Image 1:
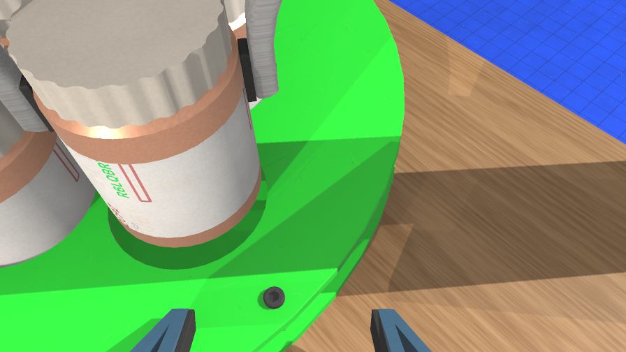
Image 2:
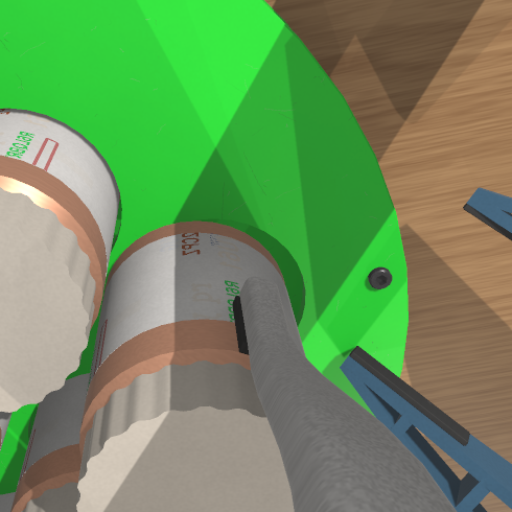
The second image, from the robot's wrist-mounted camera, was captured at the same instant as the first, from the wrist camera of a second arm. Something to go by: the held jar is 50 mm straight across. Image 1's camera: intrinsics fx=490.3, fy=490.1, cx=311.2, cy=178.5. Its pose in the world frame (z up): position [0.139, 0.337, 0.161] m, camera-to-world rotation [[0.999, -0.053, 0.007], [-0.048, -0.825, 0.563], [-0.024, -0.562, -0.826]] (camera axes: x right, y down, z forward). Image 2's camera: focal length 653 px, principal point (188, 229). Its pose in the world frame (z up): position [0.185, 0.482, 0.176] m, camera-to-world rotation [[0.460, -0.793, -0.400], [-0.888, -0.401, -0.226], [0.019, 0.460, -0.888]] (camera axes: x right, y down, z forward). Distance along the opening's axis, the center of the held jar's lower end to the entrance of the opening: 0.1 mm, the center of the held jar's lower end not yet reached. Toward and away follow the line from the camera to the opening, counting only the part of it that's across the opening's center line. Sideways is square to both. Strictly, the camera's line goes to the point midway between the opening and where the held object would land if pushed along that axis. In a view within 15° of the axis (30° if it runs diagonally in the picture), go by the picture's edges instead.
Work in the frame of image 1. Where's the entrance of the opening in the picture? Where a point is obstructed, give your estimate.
(188, 195)

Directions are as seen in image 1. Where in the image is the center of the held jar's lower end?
(188, 183)

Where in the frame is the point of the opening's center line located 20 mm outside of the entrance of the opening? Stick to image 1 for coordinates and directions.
(172, 160)

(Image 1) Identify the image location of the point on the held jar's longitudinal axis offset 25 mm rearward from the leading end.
(169, 137)

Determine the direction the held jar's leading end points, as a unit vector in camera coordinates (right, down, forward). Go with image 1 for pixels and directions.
[0.02, 0.56, 0.83]

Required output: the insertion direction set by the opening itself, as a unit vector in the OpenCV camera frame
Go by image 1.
[0.02, 0.56, 0.83]

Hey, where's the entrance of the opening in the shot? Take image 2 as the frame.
(211, 303)

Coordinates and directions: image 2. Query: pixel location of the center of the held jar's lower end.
(195, 298)

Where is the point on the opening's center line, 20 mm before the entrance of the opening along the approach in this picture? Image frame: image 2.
(214, 347)

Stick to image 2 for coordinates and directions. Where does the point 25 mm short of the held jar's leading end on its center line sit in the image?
(197, 354)

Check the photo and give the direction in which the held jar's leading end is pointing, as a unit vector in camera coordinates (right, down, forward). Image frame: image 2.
[-0.02, -0.46, 0.89]

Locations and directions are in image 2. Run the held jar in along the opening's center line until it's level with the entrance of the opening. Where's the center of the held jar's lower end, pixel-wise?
(195, 297)

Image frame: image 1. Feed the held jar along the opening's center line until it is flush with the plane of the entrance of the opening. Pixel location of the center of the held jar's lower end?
(188, 183)

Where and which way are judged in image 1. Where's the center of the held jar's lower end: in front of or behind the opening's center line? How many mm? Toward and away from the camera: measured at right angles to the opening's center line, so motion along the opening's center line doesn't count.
4.6 mm behind

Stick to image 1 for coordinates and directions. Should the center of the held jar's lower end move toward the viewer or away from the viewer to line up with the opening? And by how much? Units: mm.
4.6 mm toward

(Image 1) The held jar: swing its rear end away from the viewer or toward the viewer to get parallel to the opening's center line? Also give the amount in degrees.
0 degrees

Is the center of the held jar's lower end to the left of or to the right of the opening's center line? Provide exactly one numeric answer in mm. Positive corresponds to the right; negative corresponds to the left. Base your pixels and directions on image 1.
1.7

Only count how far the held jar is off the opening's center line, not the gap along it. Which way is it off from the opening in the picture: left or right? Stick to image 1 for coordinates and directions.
Right

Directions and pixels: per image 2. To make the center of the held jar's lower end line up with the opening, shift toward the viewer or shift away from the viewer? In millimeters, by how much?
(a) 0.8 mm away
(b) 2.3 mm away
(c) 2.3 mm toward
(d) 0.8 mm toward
b

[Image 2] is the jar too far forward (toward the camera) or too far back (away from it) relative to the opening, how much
too far forward, 2.3 mm
